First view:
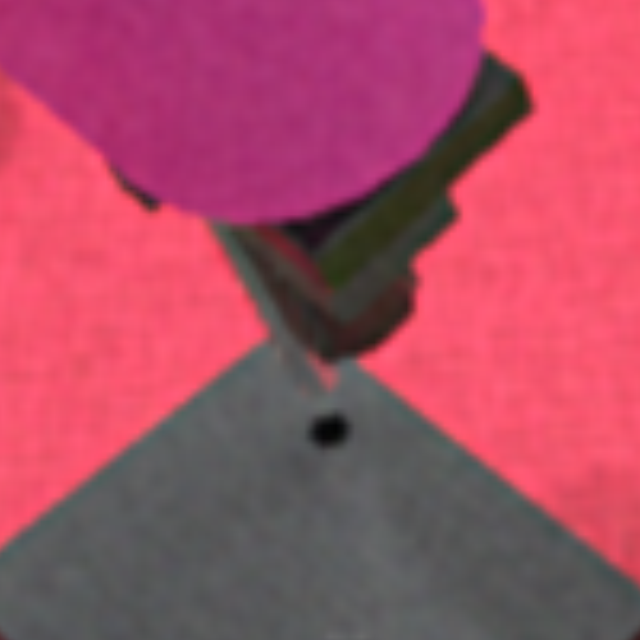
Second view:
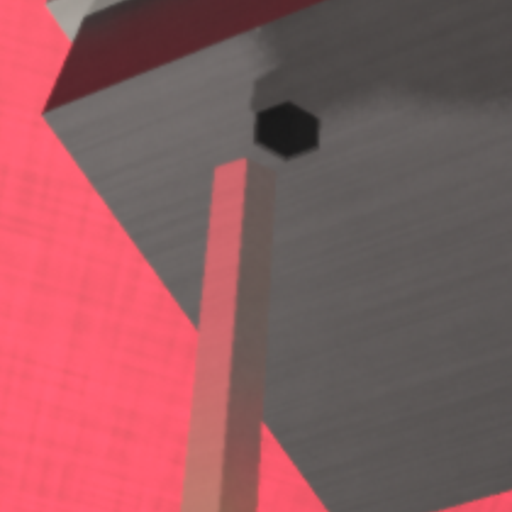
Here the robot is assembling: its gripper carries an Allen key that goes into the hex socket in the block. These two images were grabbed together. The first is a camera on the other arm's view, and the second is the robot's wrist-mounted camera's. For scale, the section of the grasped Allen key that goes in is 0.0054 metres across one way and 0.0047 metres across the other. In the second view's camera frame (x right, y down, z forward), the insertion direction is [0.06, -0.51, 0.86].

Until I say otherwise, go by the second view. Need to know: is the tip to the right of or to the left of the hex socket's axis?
Left

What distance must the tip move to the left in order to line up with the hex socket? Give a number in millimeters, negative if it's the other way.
-2.5

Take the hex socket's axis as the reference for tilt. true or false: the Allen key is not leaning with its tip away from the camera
true
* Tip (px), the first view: (317, 382)
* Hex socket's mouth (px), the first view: (329, 430)
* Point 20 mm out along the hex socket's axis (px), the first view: (303, 330)
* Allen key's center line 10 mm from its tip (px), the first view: (293, 340)
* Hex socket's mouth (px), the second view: (286, 131)
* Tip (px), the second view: (245, 179)
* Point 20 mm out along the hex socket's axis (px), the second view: (256, 302)
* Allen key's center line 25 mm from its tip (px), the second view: (222, 468)
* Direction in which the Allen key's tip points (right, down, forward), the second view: [0.00, -0.63, 0.78]
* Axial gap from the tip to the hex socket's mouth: 6.6 mm
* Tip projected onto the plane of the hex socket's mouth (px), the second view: (255, 128)
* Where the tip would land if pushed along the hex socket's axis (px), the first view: (326, 414)

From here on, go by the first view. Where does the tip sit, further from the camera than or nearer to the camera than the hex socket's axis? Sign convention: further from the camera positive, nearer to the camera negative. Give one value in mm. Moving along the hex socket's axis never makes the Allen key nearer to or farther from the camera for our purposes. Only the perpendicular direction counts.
+2.5
